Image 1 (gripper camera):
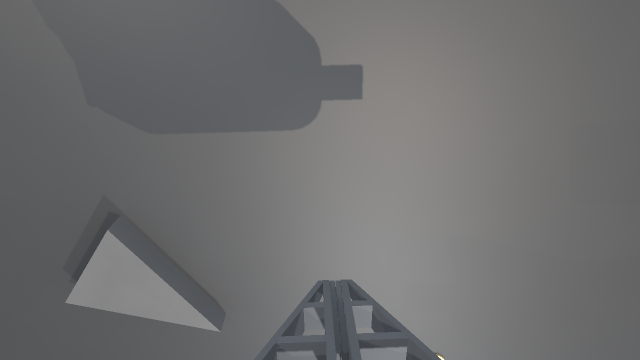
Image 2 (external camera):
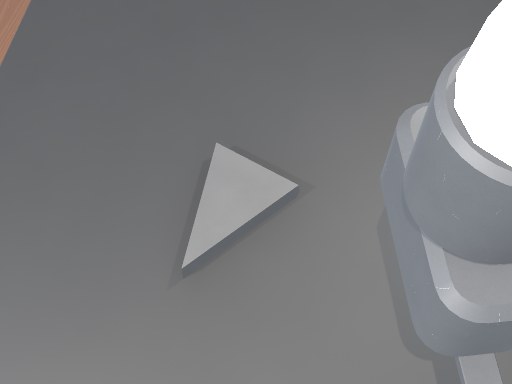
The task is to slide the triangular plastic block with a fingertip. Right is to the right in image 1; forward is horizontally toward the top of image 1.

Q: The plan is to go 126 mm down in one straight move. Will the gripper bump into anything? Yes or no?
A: Yes
